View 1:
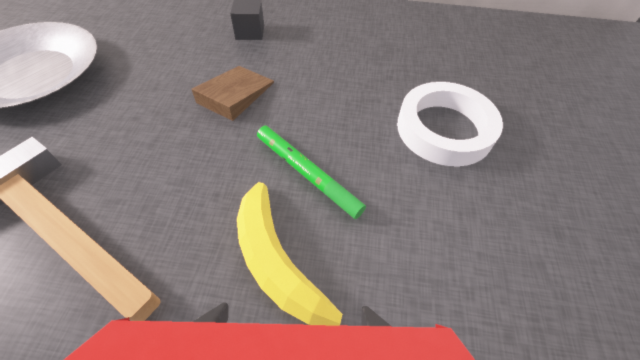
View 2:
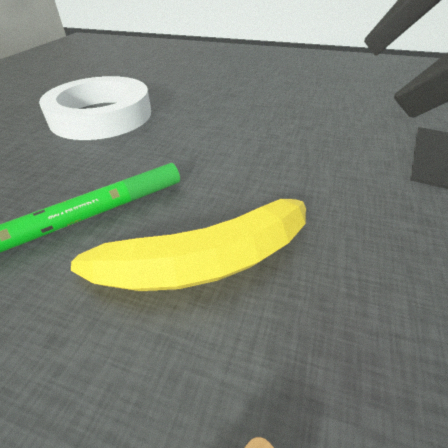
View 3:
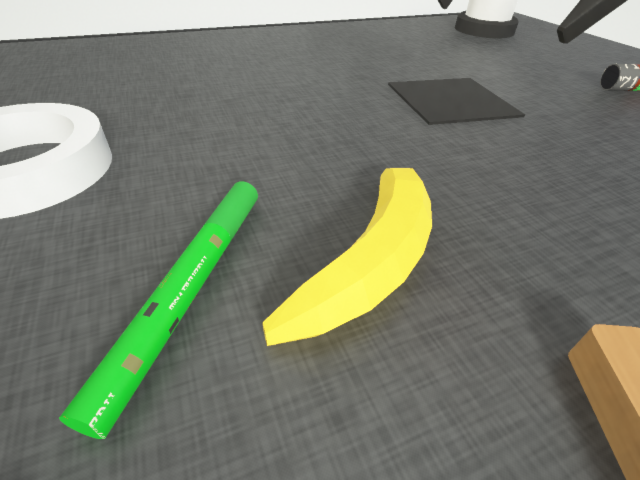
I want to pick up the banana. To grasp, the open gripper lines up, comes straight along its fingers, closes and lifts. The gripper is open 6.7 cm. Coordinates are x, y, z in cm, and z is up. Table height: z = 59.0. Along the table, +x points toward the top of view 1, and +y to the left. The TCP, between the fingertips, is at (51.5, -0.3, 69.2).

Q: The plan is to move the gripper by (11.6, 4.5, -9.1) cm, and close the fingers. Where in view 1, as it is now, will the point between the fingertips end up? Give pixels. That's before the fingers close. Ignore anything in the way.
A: (254, 207)

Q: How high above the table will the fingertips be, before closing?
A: 1.0 cm

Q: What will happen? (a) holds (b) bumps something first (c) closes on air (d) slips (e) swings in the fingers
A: a

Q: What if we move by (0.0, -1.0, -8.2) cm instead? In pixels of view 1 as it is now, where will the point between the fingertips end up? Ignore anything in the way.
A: (313, 344)

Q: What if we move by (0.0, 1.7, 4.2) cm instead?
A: (249, 285)

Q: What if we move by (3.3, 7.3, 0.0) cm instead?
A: (166, 251)

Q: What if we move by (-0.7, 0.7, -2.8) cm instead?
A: (284, 338)
